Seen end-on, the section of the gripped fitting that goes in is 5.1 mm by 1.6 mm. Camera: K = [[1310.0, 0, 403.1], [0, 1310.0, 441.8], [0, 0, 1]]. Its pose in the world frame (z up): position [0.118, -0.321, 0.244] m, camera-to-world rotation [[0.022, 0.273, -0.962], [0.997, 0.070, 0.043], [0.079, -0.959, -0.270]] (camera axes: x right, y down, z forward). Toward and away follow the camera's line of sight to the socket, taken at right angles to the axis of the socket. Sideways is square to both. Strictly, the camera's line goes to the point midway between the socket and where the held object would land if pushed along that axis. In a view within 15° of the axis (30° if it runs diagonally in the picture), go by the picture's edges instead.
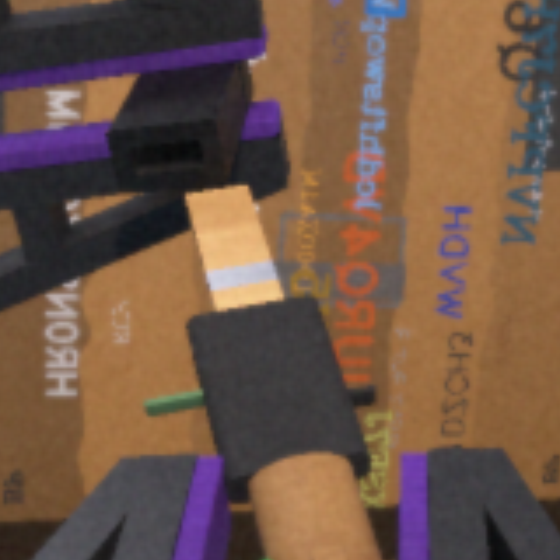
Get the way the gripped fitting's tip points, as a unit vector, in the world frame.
[-0.80, -0.30, 0.52]
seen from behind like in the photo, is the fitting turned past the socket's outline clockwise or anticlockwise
clockwise
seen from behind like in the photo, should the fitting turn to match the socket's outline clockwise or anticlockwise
anticlockwise
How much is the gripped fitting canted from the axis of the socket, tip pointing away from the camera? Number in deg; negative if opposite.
-9
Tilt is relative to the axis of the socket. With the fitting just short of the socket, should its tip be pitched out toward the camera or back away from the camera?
Back away from the camera
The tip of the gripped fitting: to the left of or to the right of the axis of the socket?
right
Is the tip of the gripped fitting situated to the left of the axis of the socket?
no
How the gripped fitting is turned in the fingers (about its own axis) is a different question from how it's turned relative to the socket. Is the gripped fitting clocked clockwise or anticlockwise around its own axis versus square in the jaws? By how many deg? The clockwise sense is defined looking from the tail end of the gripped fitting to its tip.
2° clockwise
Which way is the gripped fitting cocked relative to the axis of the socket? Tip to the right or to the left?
left
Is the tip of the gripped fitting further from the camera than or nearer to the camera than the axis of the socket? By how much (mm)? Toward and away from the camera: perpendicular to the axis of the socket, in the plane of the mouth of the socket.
1.2 mm further
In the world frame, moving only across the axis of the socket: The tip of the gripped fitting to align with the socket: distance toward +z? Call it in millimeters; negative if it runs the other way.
2.5
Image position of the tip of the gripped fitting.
[217, 196]
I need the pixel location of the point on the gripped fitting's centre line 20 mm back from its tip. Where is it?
[267, 368]
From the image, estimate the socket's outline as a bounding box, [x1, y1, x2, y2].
[128, 139, 205, 175]
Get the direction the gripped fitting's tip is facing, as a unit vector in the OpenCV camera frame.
[-0.27, -0.74, 0.62]
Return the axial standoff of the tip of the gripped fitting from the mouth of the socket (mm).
1.0
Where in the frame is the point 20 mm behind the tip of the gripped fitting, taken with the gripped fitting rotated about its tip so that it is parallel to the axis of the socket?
[182, 309]
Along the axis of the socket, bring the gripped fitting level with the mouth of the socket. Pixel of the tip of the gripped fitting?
[218, 192]
